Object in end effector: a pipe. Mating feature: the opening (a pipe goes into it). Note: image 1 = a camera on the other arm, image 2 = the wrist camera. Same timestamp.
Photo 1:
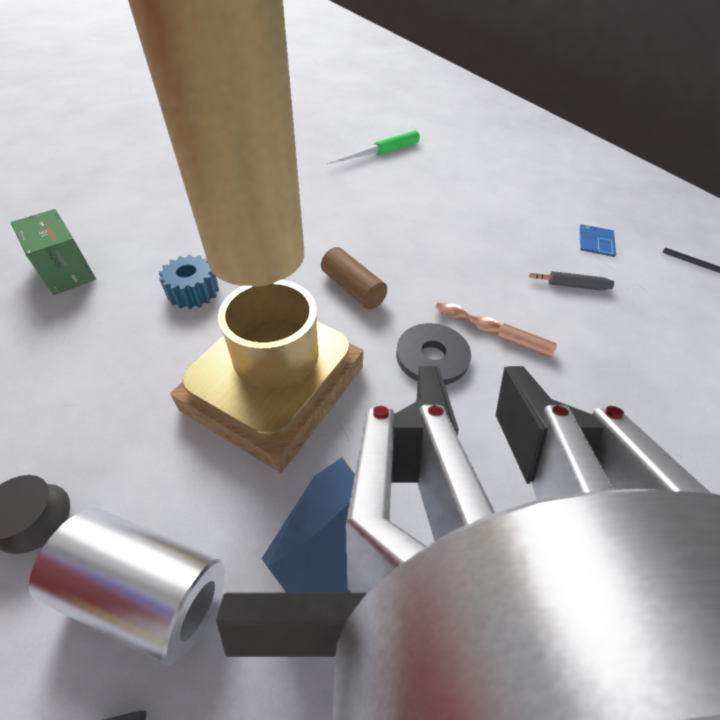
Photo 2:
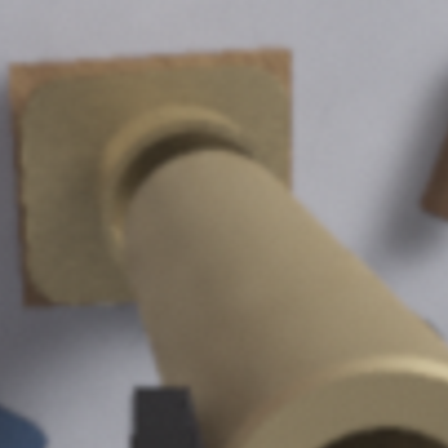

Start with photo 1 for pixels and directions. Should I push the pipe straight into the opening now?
Yes. It's lined up and straight, so push it straight in.
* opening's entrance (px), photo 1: (267, 311)
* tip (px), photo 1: (256, 254)
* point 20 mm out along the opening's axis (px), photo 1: (261, 275)
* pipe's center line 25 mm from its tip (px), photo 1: (245, 195)
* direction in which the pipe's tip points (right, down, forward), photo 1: [-0.03, 0.62, 0.78]
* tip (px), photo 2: (209, 238)
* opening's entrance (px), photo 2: (191, 210)
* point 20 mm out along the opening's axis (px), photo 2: (202, 228)
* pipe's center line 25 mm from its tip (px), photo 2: (226, 267)
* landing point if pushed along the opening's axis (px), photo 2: (190, 210)
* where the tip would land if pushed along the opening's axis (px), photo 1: (267, 311)
